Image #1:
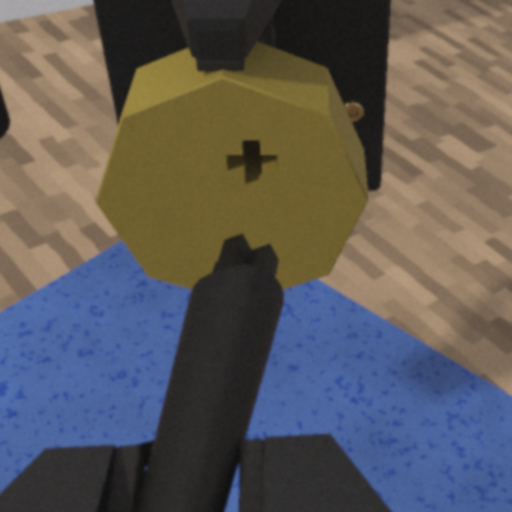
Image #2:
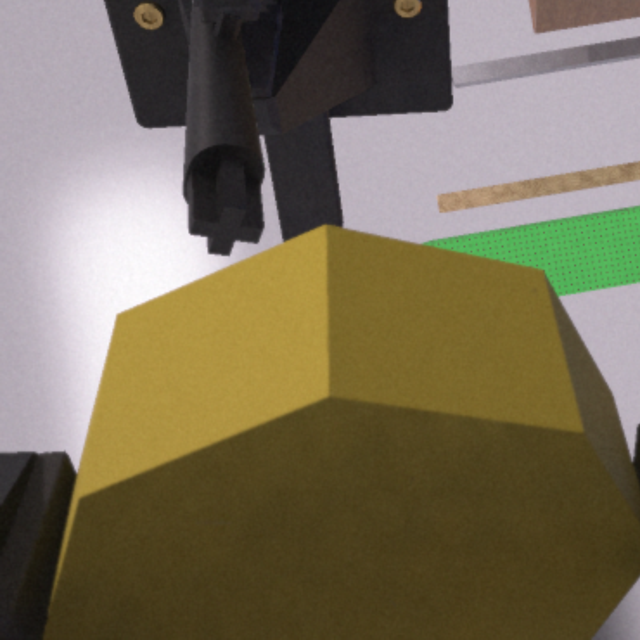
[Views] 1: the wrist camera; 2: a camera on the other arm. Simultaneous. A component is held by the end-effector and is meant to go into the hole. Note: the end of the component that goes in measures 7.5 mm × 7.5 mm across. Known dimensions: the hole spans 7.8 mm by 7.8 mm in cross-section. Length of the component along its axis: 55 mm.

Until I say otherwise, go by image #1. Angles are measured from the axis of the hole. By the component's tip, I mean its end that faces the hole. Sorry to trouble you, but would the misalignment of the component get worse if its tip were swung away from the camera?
Yes

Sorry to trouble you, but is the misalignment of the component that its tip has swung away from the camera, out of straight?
Yes

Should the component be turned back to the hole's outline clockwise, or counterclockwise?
clockwise

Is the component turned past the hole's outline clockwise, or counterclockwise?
counterclockwise

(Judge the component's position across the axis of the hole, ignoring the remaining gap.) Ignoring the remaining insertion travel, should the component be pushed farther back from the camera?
Yes.

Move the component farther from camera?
Yes

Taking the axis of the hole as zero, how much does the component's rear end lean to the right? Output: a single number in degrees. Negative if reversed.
-6

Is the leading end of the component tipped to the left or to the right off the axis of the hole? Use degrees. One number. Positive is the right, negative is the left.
6

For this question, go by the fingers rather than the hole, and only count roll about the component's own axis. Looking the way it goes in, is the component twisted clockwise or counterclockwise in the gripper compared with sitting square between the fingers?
It's twisted counterclockwise in the gripper.

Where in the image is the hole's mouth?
[252, 162]

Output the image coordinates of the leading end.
[247, 259]

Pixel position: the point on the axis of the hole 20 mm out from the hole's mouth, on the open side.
[245, 239]

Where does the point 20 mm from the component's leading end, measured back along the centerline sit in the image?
[219, 364]

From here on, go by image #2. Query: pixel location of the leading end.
[226, 232]

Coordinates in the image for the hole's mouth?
[273, 459]

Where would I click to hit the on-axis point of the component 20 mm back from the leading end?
[220, 116]

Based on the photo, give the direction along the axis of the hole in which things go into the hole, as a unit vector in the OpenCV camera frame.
[0.18, 0.63, -0.75]

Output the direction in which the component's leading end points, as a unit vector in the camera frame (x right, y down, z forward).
[0.26, 0.69, -0.68]

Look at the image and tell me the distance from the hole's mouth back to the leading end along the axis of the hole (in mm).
32

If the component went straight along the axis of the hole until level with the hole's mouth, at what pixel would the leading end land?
[202, 478]

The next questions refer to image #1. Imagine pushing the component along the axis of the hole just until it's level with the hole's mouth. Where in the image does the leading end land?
[258, 128]
